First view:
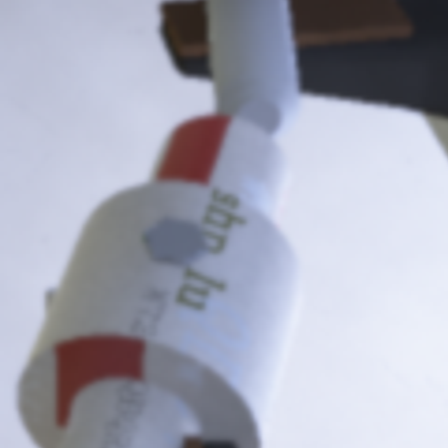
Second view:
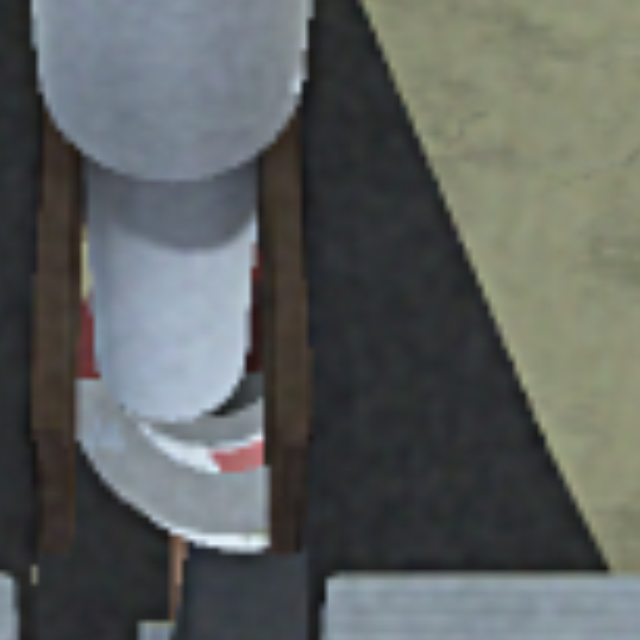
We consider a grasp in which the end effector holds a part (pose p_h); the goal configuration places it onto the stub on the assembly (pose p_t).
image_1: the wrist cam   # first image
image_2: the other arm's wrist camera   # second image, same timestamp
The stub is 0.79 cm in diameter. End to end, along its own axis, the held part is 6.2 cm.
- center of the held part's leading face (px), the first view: (223, 169)
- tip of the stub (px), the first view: (258, 119)
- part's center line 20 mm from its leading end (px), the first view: (171, 321)
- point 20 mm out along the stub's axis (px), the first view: (272, 257)
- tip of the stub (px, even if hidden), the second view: (170, 362)
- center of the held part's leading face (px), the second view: (210, 340)
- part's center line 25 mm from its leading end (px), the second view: (235, 391)
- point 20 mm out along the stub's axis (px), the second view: (170, 485)
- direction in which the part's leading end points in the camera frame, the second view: [-0.10, -0.26, -0.96]
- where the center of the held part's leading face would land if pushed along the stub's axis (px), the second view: (211, 307)
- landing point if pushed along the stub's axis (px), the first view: (221, 139)
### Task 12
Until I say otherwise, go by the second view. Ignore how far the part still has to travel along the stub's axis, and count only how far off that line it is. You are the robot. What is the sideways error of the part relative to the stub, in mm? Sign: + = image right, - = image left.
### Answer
+2.1 mm
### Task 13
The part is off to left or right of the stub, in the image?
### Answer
Right
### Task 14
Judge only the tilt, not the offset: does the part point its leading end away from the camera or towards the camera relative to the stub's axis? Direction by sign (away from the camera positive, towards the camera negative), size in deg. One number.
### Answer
-15
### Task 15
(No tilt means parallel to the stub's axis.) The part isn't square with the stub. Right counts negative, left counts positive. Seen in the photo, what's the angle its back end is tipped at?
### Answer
-4°
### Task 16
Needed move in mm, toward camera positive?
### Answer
3.2 mm
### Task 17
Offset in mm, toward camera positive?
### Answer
-3.2 mm
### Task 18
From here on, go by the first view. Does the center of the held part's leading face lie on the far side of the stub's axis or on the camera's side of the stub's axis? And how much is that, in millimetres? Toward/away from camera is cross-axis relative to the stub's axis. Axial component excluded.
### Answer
1.6 mm to the far side
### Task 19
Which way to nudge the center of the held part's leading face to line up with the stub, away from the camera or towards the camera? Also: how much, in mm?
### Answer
1.6 mm towards
